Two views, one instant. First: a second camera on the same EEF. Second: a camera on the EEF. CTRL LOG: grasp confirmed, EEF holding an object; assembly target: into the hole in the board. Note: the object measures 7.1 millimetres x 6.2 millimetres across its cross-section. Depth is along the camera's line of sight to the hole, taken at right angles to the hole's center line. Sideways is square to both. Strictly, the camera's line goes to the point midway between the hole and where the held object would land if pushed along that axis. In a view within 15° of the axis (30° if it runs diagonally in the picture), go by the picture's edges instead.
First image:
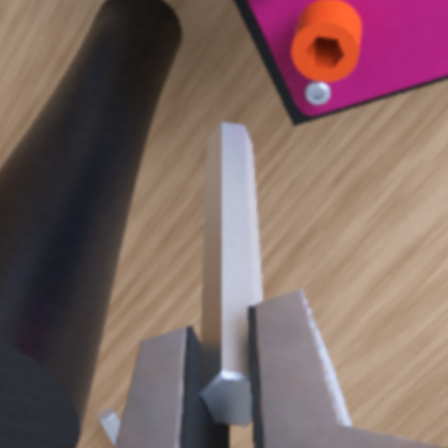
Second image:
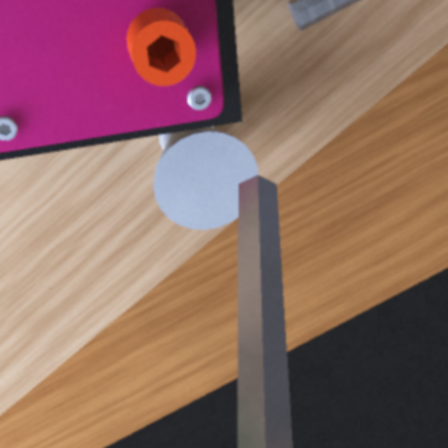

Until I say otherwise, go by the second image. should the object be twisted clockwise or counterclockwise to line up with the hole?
counterclockwise
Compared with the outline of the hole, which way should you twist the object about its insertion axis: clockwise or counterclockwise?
Twist it counterclockwise.
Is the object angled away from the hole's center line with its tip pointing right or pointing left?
Right
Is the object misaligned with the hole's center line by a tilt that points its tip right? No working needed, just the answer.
Yes
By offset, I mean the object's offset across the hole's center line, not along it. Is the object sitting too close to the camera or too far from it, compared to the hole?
Too far
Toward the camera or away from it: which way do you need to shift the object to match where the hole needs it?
Toward
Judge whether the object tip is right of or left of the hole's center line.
Right
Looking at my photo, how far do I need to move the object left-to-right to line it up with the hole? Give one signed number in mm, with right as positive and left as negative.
-4 mm
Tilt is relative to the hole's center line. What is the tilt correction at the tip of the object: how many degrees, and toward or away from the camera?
2° away from the camera
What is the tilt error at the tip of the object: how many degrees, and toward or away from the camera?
2° toward the camera
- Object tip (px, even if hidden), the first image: (229, 141)
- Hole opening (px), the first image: (325, 52)
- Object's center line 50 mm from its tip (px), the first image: (232, 306)
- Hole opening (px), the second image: (164, 54)
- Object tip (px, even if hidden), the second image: (257, 191)
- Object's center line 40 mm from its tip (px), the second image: (262, 380)
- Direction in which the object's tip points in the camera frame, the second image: [0.00, -0.70, 0.71]
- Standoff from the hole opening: 41 mm
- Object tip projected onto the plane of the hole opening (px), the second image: (209, 100)
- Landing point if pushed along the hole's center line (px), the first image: (263, 17)
